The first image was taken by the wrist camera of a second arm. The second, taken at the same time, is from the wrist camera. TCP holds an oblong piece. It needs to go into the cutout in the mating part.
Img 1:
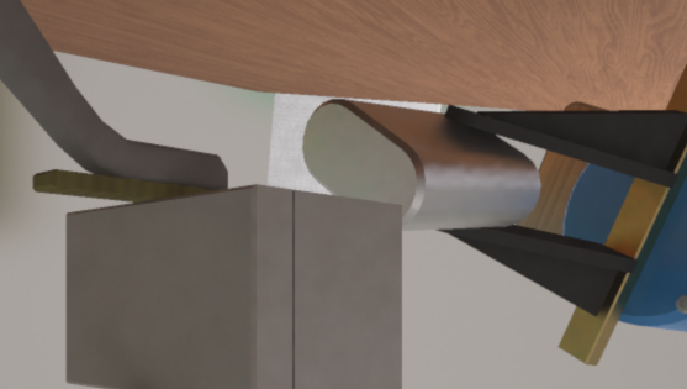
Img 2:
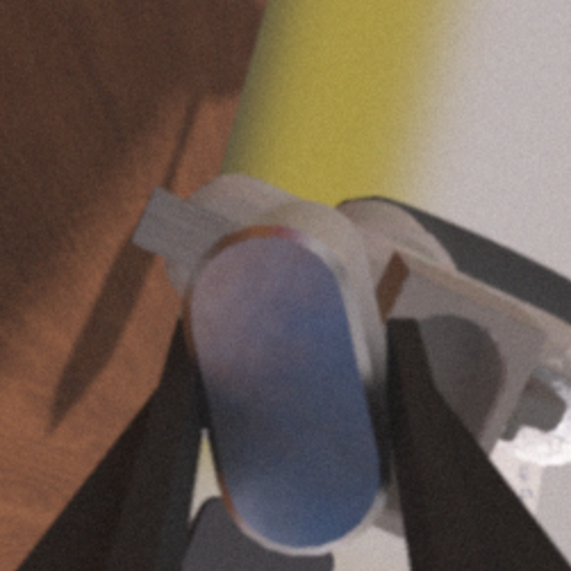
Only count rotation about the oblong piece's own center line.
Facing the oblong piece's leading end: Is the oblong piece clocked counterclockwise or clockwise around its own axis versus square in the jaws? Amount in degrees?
Clockwise, 13 deg
